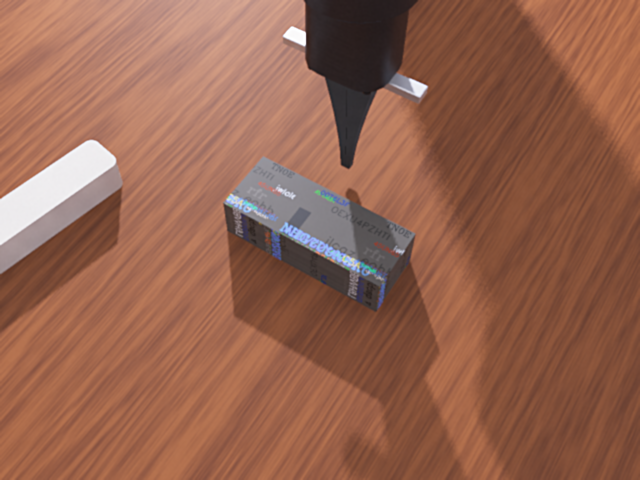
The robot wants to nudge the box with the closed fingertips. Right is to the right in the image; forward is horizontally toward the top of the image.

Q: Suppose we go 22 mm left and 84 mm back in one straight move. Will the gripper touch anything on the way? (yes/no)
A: yes
